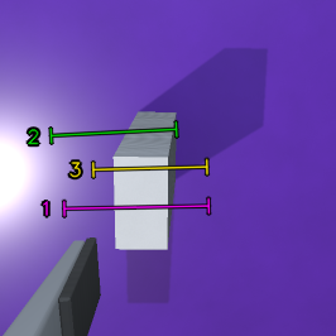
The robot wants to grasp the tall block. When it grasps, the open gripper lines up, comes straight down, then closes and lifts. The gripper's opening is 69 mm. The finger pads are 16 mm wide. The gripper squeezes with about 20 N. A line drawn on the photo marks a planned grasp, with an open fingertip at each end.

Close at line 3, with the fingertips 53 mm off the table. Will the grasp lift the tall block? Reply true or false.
true
